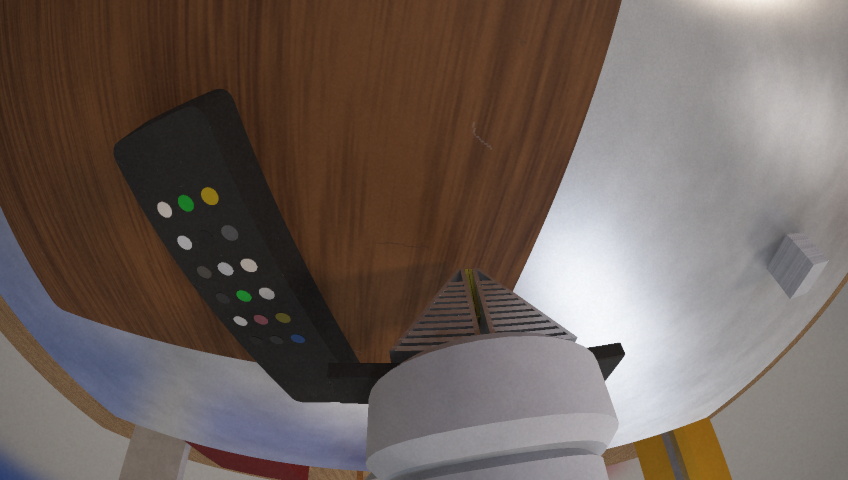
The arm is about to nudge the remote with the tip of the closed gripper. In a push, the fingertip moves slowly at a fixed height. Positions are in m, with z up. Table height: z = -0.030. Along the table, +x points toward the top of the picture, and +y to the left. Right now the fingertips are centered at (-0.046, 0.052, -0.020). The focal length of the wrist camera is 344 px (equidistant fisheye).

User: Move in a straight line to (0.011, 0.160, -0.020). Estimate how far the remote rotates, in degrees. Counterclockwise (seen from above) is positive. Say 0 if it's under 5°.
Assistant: 20

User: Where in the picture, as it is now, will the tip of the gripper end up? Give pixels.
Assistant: (181, 173)

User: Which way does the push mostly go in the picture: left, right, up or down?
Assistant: left

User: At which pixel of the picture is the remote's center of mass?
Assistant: (262, 297)
